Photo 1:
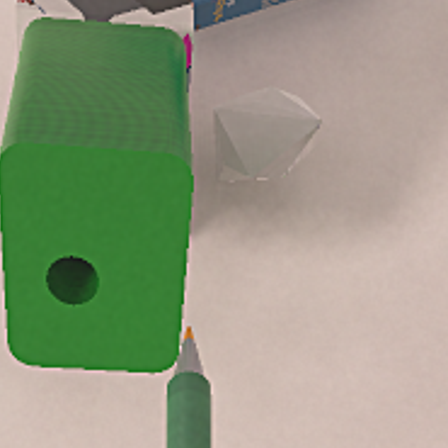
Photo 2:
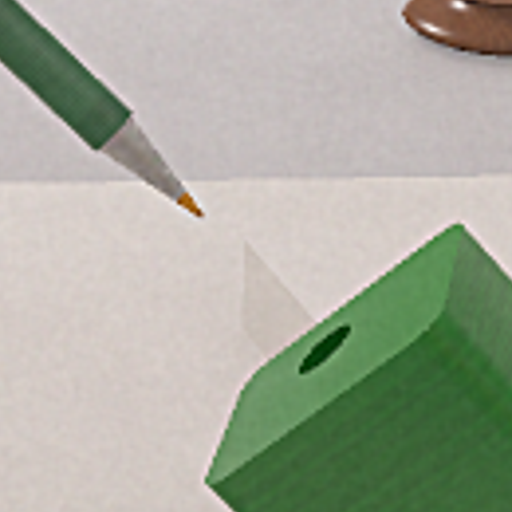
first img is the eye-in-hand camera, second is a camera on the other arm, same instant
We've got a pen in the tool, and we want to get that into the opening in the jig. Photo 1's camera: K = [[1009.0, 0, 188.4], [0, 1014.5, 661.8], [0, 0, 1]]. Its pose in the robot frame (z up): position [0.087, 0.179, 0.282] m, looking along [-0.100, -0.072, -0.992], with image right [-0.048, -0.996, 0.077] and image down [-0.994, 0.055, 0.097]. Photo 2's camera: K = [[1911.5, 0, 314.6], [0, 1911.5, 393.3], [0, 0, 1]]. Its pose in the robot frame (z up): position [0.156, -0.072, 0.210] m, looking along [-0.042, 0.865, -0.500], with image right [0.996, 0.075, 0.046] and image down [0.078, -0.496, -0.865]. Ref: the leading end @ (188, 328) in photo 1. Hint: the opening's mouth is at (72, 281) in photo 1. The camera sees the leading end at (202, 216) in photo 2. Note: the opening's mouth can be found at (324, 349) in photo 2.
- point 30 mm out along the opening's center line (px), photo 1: (65, 369)
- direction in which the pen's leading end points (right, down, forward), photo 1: [0.00, -0.81, 0.58]
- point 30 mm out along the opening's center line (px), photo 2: (189, 207)
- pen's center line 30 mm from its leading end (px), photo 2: (38, 60)
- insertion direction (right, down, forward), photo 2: [0.67, 0.69, 0.27]
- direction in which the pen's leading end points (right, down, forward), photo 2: [0.71, 0.67, 0.22]
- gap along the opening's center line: 31.7 mm
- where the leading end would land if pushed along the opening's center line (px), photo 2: (357, 379)
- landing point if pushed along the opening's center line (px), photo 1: (184, 236)
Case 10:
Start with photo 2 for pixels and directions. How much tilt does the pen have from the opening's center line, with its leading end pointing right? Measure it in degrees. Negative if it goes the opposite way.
2.7
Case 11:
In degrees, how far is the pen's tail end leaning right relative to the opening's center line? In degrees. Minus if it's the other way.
-2.7
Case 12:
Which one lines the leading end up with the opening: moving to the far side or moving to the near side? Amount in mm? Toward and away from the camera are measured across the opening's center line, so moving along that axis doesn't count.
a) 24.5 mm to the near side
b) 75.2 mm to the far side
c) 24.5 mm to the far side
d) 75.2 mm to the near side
c
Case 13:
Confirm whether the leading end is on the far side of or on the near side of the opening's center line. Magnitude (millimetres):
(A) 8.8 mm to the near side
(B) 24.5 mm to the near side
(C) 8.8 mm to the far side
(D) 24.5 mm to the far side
B
